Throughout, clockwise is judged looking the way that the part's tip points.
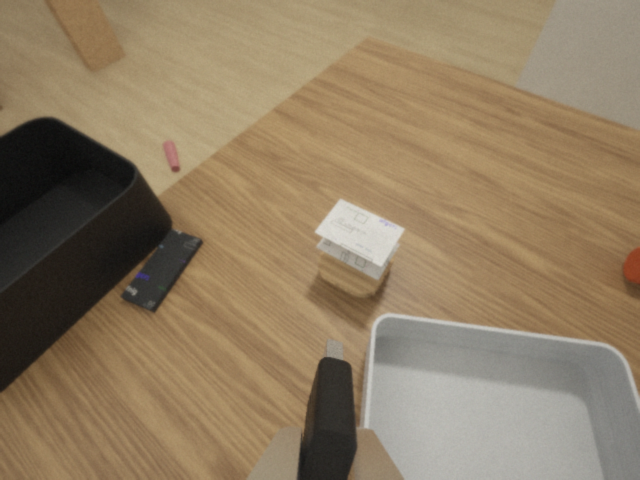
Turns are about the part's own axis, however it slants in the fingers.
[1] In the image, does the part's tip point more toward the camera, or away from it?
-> Away
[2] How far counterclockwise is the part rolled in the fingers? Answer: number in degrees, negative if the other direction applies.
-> -14
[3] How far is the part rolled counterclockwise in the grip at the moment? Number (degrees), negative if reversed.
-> -14
